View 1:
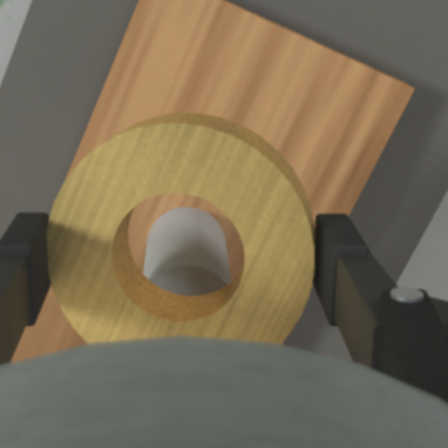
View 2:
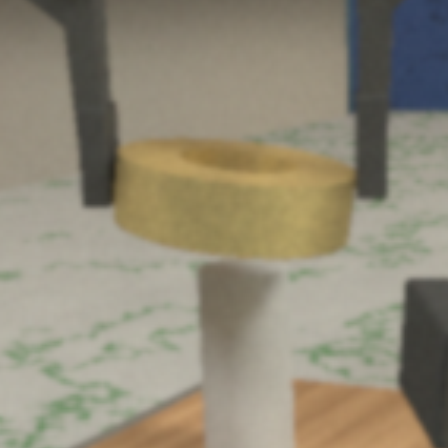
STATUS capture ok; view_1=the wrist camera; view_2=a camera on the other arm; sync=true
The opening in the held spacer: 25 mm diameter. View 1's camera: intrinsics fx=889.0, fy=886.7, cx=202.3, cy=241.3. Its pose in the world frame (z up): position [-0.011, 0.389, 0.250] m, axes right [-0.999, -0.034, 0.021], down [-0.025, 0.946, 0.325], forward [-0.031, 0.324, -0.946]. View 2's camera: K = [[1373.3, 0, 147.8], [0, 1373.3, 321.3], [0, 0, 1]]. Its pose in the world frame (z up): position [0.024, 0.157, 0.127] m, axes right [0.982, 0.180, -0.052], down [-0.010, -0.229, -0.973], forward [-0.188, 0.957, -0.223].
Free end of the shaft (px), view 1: [186, 309]
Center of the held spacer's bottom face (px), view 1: [188, 237]
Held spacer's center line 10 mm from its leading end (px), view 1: [181, 251]
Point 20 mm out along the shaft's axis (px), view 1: [187, 349]
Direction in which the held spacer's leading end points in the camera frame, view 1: [0.13, -0.27, 0.95]
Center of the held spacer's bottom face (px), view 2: [230, 228]
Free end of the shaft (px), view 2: [242, 266]
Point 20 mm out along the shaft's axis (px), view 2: [239, 180]
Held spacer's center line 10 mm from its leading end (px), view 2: [235, 182]
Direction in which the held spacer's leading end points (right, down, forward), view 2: [-0.09, 0.95, 0.30]
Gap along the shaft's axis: 1.2 cm
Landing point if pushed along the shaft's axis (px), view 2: [232, 285]
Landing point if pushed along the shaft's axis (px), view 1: [188, 219]
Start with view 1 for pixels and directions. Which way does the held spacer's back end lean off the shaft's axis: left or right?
Left
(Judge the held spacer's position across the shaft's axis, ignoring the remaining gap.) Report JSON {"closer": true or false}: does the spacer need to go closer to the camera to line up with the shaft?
{"closer": false}
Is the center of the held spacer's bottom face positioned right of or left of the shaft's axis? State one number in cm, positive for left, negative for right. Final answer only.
-0.1
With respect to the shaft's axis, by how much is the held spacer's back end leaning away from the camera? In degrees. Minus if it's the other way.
-3
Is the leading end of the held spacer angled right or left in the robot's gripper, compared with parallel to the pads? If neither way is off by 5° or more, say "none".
Right
